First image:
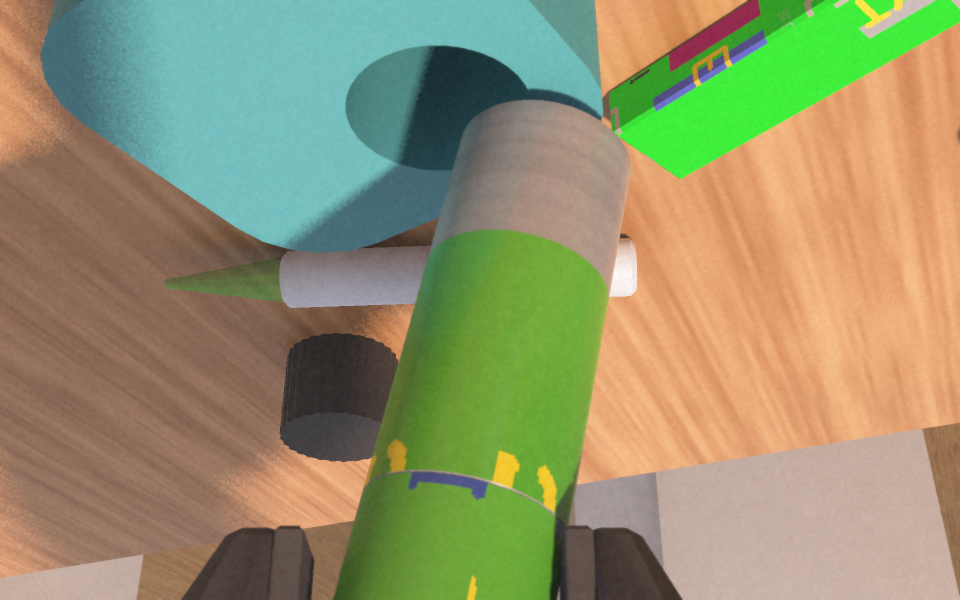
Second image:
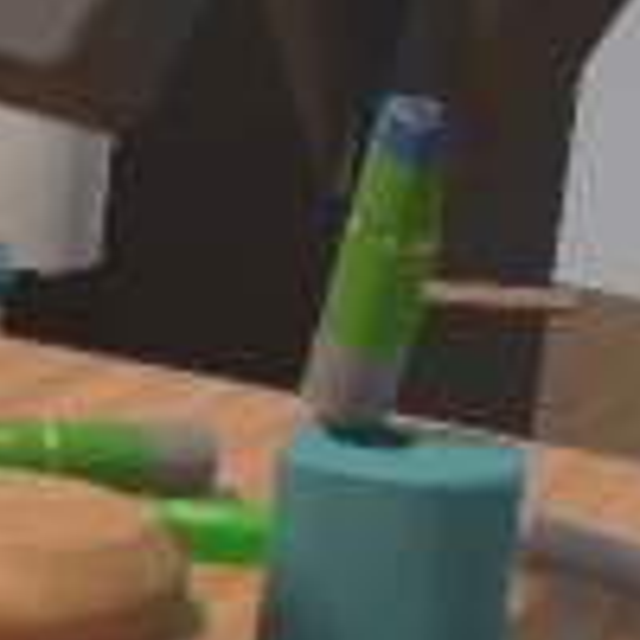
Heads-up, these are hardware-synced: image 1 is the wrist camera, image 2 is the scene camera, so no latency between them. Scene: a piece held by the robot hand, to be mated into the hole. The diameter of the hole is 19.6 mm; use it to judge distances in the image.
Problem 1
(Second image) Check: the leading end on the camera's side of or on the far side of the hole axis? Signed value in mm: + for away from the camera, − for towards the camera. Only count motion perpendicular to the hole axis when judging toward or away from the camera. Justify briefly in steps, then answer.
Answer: The second image: leading end at [344, 408], hole at [370, 437]
The first image: leading end at [545, 158], hole at [439, 112]
Let g be the gap along the axis, d the offset away from the second image's camera, and s the offset to the right in the second image
s ≈ -6.0 mm
In the second image it looks 5.3 mm out along the axis: 0.97 g + 0.24 d = 5.3
In the first image it looks 11.3 mm across the axis (right is positive): 0.68 d - 0.73 s = 11.3
Solving: g = 2.9 mm, d = 10.2 mm
=> 10.2

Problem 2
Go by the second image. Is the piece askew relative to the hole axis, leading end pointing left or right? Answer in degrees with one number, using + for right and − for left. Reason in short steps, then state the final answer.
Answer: Leading end at [344, 408]
50 mm back along its center line: [407, 182]
If it were straight, that would be at [373, 167]
The difference has a component of 35.7 px right
At about 5.03 px/mm, that's 35.7 / 5.03 = 7.1 mm
Its back end leans asin(7.1 / 50) = 8° that way, so its leading end points left
=> -8

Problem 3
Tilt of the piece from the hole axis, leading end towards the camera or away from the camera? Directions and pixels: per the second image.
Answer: Away
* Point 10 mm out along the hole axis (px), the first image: [437, 188]
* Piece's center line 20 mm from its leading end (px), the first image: [510, 314]
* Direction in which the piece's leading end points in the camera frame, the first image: [0.20, -0.82, 0.54]
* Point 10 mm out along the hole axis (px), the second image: [376, 389]
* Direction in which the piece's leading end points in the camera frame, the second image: [-0.29, 0.89, 0.35]
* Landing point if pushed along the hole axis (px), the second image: [342, 421]
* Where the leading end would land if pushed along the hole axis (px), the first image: [544, 137]

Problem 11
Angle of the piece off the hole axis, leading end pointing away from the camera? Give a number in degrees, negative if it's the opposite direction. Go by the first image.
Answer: 1
